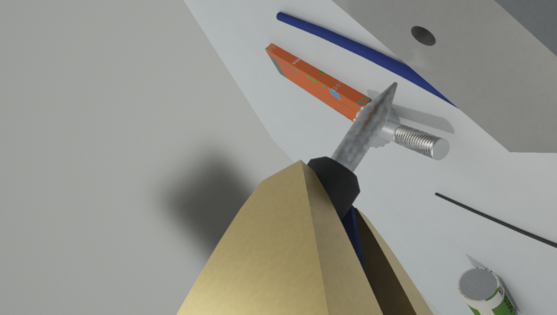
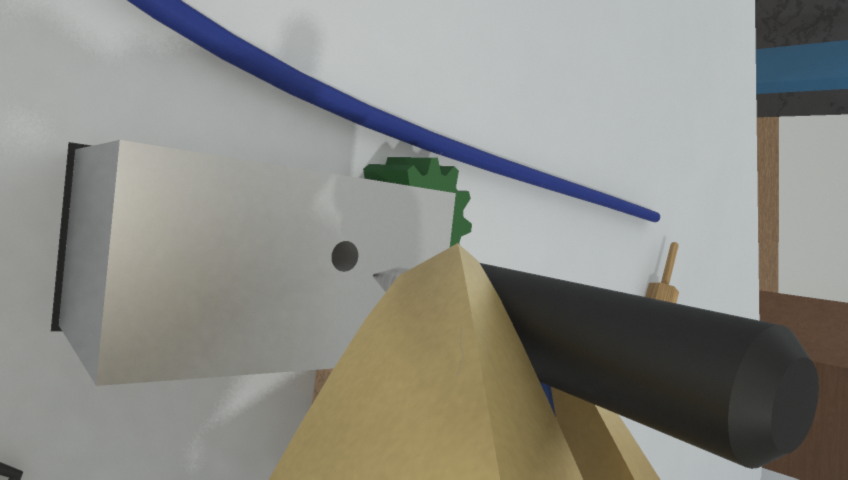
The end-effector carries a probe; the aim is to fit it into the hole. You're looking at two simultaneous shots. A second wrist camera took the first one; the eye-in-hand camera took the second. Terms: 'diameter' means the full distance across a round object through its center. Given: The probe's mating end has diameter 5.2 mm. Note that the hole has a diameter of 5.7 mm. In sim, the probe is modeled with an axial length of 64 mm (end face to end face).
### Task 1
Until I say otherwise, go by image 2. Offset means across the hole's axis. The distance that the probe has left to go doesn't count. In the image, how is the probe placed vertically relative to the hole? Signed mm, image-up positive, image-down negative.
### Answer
-2 mm
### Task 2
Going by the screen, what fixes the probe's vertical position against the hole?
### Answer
Bring it higher
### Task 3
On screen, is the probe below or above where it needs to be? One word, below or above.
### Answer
below
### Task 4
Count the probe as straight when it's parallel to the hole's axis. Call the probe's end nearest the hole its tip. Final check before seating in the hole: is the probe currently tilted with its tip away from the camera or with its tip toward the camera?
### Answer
It is tilted with its tip 3.7° away from the camera.
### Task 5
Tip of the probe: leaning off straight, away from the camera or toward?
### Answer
Away
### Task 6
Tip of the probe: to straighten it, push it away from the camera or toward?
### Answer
Toward
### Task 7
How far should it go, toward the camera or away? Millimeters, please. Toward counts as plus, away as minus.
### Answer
-1 mm
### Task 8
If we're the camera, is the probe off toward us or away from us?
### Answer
toward us
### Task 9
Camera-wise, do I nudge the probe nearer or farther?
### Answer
farther
